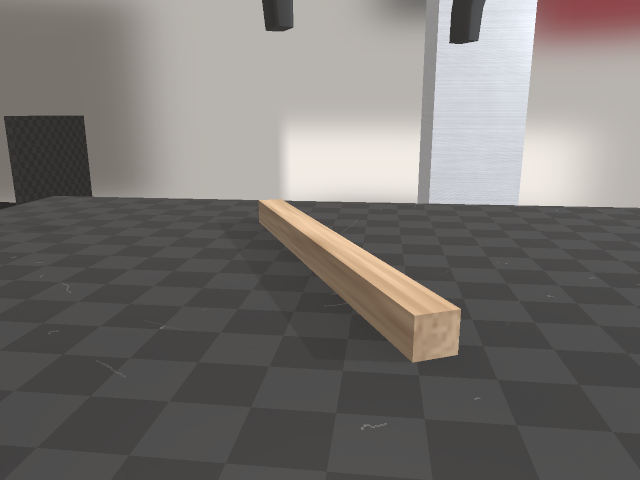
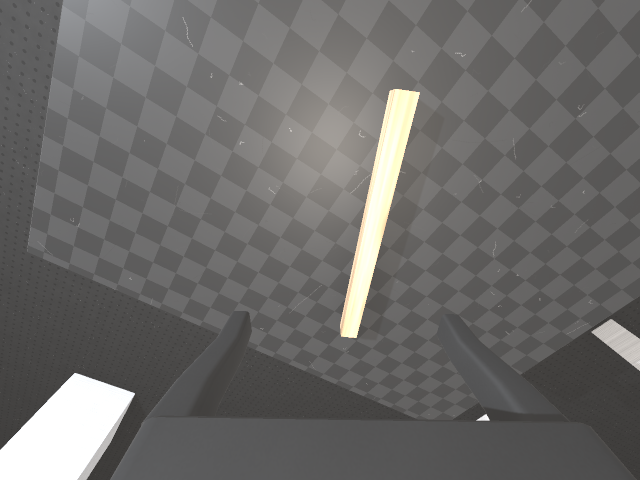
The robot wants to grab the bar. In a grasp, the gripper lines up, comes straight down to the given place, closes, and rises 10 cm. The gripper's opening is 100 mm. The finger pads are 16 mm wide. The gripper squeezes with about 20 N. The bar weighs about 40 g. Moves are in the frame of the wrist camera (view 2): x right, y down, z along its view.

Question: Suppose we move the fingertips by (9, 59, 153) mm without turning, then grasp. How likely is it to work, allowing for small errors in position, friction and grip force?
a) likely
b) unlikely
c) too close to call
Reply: a

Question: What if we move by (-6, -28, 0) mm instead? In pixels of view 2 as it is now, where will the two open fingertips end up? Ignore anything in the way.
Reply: (239, 269) and (428, 272)

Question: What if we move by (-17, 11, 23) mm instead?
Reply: (234, 328) and (394, 330)
